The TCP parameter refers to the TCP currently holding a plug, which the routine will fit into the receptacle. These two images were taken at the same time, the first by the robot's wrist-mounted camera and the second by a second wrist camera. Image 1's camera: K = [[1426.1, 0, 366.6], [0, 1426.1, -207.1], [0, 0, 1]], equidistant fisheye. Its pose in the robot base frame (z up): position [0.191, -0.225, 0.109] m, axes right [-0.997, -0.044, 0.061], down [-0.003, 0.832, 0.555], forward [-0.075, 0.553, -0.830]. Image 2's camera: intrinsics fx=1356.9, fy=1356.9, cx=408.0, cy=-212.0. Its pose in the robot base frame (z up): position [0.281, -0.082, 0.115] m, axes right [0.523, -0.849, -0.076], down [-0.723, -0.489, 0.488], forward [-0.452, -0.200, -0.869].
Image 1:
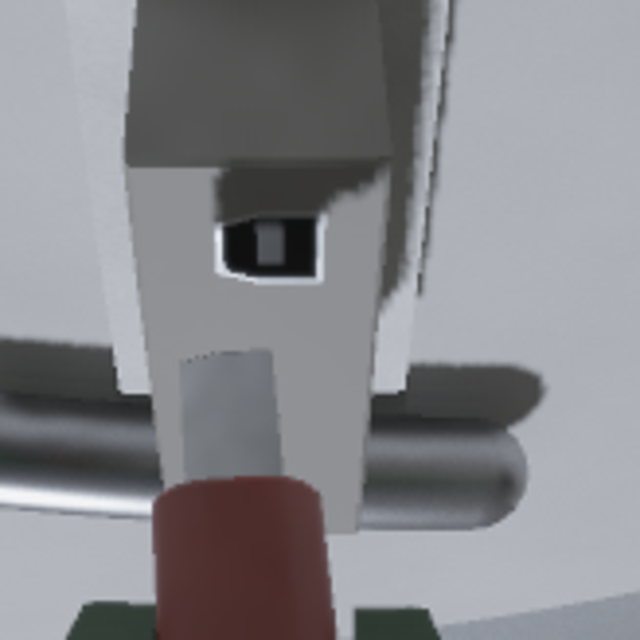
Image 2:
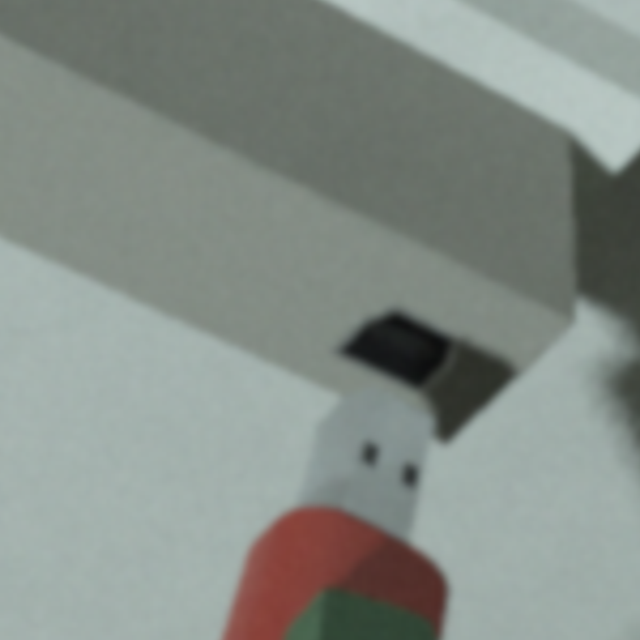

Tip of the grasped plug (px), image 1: (227, 373)
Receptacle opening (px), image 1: (270, 248)
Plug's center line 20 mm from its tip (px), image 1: (245, 607)
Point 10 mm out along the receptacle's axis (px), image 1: (271, 347)
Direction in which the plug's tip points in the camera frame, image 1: [-0.12, -0.63, 0.77]
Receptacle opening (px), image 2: (401, 347)
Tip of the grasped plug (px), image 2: (382, 421)
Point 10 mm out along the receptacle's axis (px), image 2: (391, 450)
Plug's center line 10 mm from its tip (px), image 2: (355, 539)
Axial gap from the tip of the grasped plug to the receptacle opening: 10.6 mm
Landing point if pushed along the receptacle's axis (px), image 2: (394, 312)
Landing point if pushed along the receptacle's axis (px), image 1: (228, 269)
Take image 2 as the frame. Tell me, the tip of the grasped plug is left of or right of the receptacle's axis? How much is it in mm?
Left, 1.0 mm
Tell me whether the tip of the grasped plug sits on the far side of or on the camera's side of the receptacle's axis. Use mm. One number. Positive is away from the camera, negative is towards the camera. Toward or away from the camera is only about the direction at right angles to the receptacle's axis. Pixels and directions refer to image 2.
-4.5
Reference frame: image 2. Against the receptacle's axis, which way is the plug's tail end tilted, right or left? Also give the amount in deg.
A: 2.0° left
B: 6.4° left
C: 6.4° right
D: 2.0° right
B
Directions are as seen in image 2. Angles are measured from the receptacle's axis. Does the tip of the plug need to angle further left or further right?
Further left
